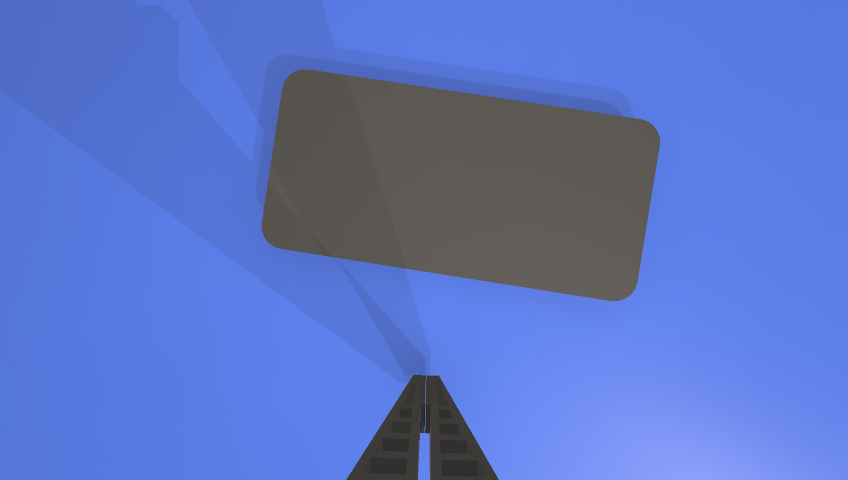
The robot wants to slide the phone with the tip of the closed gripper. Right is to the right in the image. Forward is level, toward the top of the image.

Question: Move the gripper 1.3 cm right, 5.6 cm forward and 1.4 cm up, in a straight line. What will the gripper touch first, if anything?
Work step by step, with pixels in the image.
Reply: Path of the gripper's tip: (425, 387) to (457, 265)
Height above the table: 0.5 cm to 1.9 cm
Nothing is in the way.
Answer: Nothing
